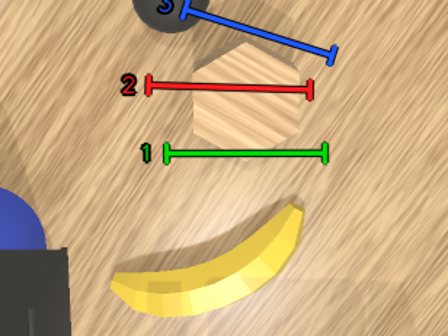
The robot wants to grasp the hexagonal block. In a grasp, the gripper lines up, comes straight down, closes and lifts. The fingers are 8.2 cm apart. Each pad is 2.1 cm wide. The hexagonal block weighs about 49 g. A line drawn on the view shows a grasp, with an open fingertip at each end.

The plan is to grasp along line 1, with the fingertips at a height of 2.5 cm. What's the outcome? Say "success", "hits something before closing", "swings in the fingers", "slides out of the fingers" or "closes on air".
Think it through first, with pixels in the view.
Open fingertips: (166, 153) and (325, 153)
Way in: clear.
The fingers overlap it by 1.0 cm from their tips.
They meet a corner or a slope.
That's too steep for friction to hold.
Answer: slides out of the fingers
